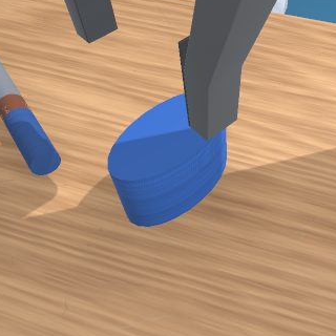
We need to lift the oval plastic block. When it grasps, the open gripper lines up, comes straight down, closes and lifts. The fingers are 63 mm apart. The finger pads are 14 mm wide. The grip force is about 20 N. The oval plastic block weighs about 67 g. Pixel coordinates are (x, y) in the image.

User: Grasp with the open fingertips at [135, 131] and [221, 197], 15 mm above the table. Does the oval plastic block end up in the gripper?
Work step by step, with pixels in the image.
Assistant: Way in: clear.
The fingers overlap it by 25 mm from their tips.
Width at the pads: 34 mm
Once gripped, the pads press on it head-on.
Weight: about 67 g
Center of mass: [174, 158], 1 mm horizontally from the middle of where it's gripped
The pads can hold that.
Answer: Yes.
